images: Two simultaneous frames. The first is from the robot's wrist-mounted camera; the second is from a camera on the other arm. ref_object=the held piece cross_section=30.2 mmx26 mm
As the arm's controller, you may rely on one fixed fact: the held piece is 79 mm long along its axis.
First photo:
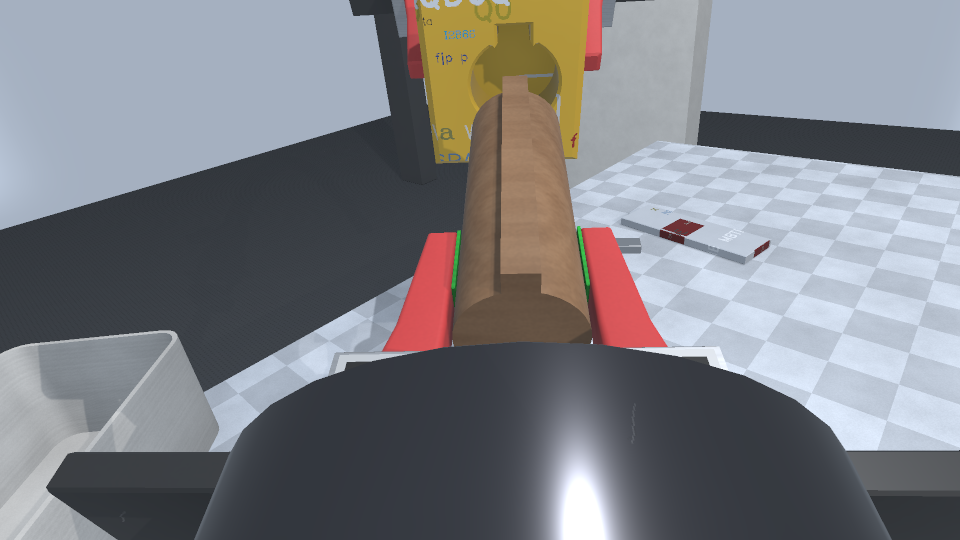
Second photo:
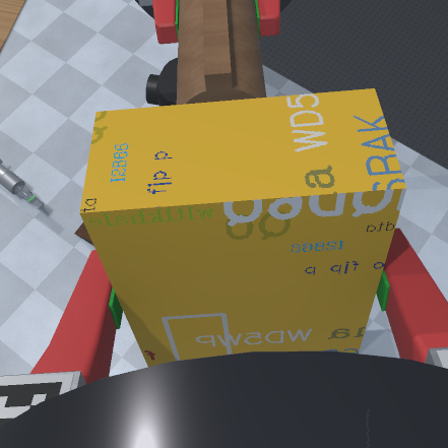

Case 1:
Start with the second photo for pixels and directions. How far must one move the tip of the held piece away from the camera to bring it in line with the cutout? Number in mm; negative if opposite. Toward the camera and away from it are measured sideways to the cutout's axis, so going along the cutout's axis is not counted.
-1.5
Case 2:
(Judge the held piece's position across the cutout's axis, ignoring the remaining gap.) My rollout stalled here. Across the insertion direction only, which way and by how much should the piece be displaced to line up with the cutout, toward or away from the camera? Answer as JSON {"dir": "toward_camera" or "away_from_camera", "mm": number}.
{"dir": "toward_camera", "mm": 1.5}
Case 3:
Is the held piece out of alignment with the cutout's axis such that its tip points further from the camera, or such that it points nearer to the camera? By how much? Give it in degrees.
0°
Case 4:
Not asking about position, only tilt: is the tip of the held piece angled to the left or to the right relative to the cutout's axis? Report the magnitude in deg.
0°
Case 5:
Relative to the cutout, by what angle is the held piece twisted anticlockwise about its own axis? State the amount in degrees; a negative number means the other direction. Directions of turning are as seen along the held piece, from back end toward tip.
0
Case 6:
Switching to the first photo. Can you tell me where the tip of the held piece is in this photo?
[515, 132]
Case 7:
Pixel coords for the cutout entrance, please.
[514, 85]
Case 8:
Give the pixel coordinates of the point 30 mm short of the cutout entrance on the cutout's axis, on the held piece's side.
[515, 128]
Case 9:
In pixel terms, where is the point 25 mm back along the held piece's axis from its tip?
[516, 179]
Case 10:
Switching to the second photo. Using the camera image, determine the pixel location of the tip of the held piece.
[222, 128]
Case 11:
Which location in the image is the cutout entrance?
[226, 203]
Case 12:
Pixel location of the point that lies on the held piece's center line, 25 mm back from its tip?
[220, 74]
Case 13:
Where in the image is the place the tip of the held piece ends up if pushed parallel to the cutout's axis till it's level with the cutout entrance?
[226, 207]
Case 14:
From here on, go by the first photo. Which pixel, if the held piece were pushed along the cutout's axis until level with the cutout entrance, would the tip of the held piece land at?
[514, 89]
